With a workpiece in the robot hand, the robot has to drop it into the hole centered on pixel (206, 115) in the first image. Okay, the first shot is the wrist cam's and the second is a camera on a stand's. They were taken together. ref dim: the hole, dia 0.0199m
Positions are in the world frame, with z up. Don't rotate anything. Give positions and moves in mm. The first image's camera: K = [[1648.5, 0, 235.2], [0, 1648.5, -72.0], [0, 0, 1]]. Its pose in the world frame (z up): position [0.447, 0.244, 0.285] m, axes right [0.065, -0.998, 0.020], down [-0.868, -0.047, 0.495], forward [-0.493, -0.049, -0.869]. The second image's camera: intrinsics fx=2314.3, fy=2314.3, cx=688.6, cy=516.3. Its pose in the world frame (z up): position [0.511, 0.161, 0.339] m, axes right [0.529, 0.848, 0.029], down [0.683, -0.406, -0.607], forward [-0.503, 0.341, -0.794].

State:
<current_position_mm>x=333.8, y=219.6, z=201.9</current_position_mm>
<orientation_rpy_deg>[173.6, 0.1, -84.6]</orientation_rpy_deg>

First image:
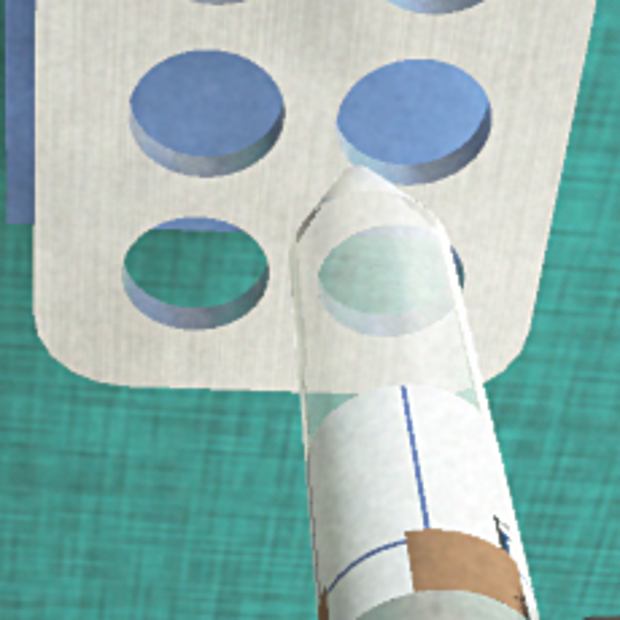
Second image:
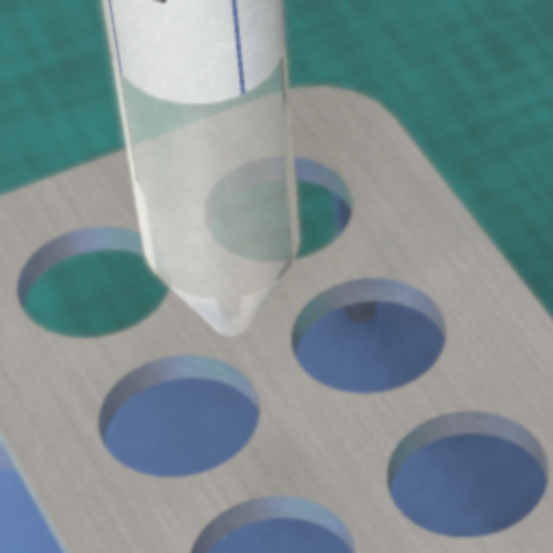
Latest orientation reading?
[173.6, 0.1, -84.6]
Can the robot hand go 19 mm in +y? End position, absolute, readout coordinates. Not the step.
x=333.8, y=238.6, z=201.9
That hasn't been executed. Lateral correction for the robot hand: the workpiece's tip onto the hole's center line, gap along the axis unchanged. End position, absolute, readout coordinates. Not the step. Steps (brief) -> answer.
Now at x=333.8, y=219.6, z=201.9
Move by x=-0.9, y=17.8, z=0.0
x: 333.8 - 0.9 = 332.9
y: 219.6 + 17.8 = 237.4
z: 201.9 + 0.0 = 201.9
=> x=332.9, y=237.4, z=201.9
